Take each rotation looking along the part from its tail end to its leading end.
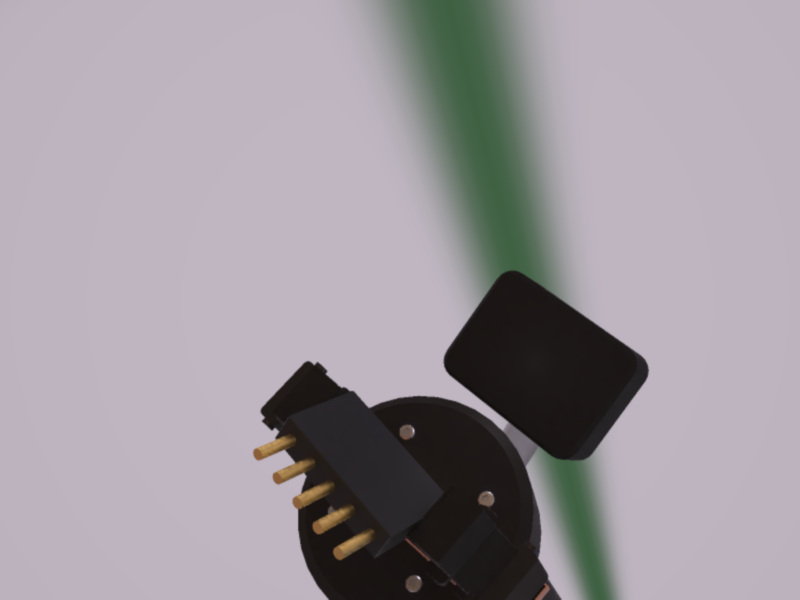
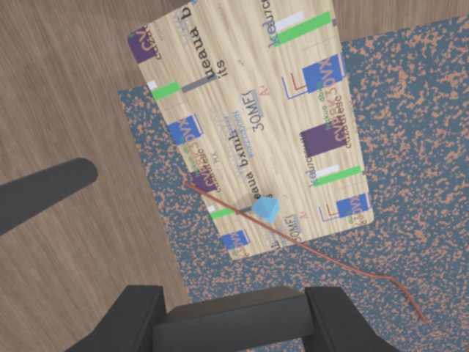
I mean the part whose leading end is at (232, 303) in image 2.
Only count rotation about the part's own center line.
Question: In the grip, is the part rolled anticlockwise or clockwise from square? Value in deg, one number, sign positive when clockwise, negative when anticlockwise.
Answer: -10
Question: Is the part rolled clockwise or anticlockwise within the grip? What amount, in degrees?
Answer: 10 deg anticlockwise
